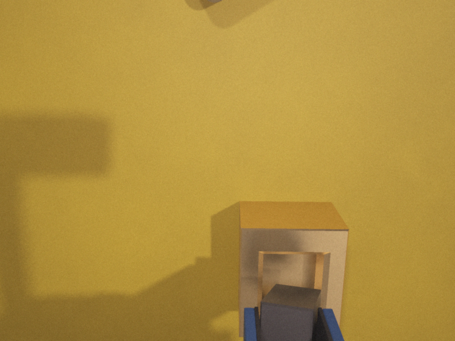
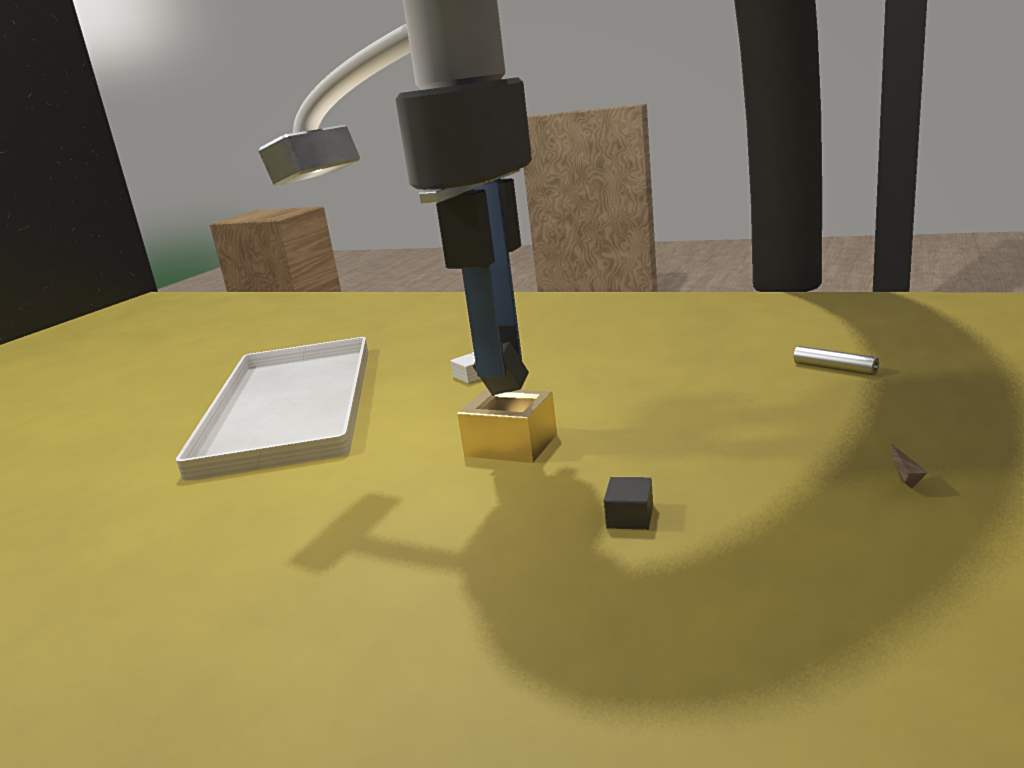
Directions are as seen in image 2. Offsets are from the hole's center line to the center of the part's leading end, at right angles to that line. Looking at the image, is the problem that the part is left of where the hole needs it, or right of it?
It's right of it.

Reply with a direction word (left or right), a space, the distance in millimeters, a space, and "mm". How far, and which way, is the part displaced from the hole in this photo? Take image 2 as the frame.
right 3.6 mm

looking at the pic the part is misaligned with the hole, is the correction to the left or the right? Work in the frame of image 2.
to the left

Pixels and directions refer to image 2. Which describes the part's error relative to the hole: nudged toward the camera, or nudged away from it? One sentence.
It's nudged toward the camera.

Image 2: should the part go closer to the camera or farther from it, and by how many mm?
farther from the camera, 1.6 mm

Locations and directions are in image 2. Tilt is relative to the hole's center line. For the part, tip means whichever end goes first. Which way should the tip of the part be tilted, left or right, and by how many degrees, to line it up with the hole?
Left, 23 degrees

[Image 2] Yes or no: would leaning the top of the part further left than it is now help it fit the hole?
no

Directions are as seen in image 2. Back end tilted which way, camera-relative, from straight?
Toward the camera.

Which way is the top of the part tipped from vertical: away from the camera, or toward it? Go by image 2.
toward
